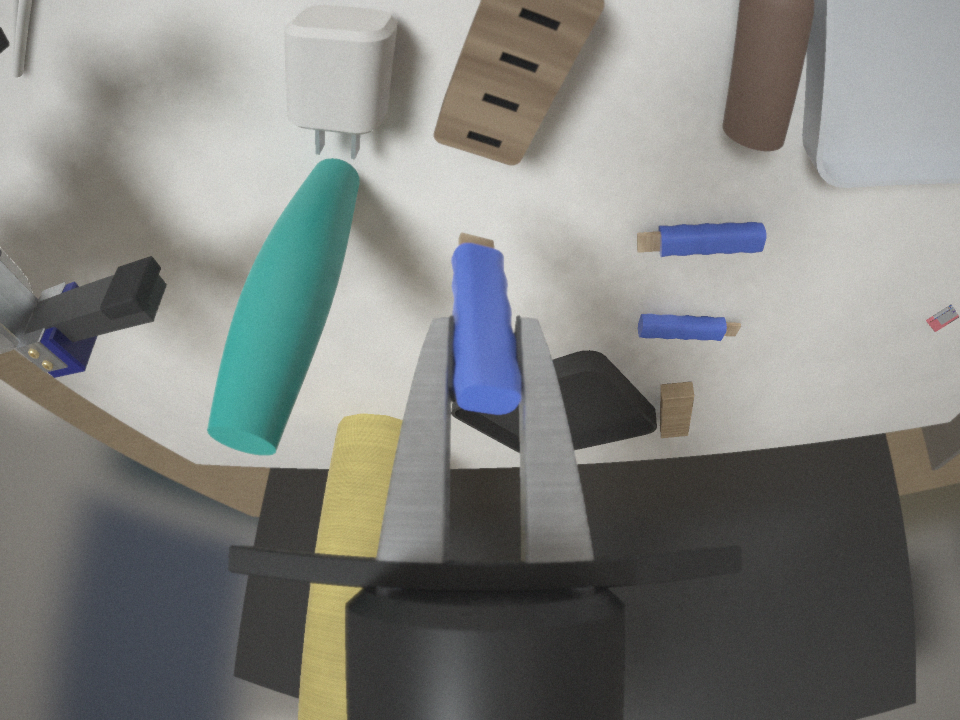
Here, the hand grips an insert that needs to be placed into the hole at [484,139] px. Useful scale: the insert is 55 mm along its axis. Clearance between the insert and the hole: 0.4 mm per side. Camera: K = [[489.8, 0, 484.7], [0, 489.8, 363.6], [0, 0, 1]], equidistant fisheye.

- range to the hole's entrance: 15.1 cm
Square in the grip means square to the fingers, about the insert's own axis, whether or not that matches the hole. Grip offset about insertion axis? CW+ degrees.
+20°
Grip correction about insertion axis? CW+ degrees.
-20°
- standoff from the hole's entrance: 29 mm
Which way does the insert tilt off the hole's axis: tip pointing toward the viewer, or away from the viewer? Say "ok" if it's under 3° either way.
away
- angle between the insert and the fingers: 19°
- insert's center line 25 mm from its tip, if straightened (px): [467, 310]
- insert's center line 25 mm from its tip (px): [480, 299]
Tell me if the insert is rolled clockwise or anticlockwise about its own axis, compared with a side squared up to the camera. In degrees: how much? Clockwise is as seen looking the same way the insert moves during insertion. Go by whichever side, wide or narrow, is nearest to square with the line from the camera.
clockwise, 23°
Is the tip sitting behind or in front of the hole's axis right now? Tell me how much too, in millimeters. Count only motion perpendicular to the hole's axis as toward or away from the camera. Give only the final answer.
behind, 14 mm
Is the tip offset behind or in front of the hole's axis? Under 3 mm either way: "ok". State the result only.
behind
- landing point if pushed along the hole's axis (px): [483, 175]
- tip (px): [475, 238]
